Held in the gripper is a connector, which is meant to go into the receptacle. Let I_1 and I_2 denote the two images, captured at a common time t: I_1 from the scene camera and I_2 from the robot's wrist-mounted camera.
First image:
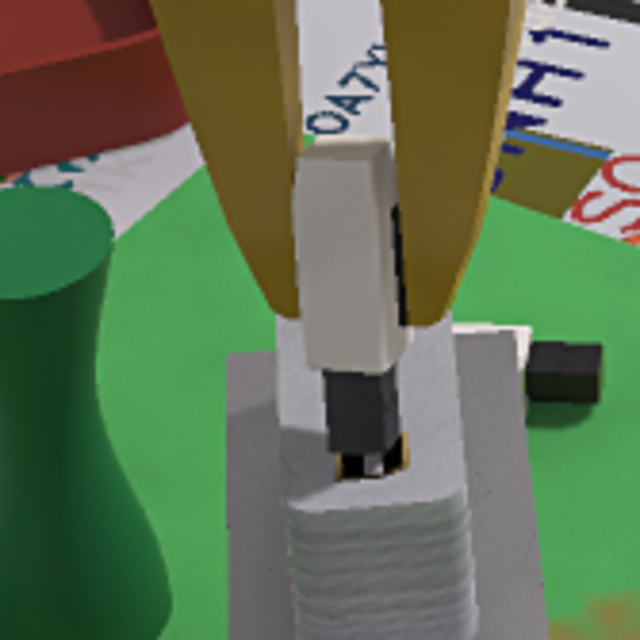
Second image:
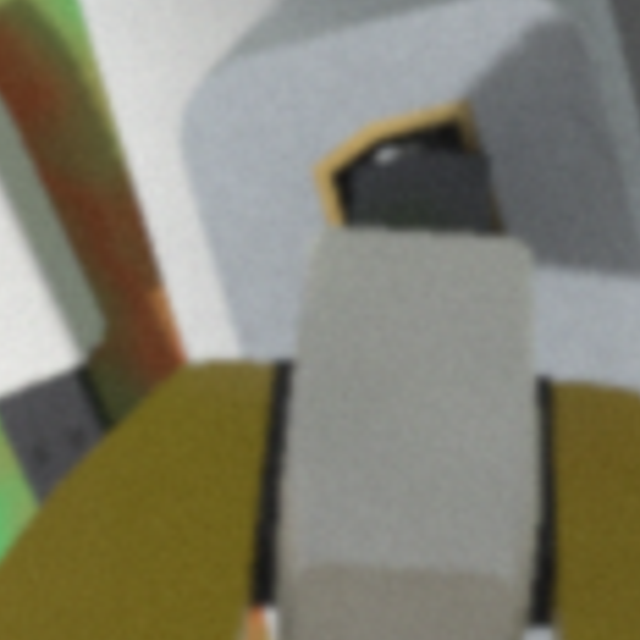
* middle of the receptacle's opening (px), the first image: (372, 453)
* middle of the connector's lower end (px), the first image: (366, 443)
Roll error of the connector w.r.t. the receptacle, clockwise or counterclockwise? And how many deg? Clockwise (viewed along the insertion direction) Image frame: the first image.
clockwise, 20 degrees
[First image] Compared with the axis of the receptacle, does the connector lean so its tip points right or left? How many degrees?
left, 1 degree
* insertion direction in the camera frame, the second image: [0.14, -0.23, 0.96]
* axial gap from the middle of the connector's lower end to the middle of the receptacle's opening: 1 mm
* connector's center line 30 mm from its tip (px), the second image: (405, 531)
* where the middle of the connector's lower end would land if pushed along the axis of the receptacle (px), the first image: (367, 452)
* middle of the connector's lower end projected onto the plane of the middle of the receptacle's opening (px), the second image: (421, 207)
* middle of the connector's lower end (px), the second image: (419, 213)
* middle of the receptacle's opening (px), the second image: (410, 206)
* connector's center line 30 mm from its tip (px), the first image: (350, 220)
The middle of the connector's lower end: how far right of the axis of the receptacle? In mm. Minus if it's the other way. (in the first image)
-1
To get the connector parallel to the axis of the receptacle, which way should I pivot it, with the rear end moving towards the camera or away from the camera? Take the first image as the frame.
towards
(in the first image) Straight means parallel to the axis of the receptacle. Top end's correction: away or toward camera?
toward
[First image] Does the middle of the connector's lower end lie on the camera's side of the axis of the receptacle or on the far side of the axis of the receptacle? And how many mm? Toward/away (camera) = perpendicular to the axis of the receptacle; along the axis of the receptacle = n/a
0 mm
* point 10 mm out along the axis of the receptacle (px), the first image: (366, 391)
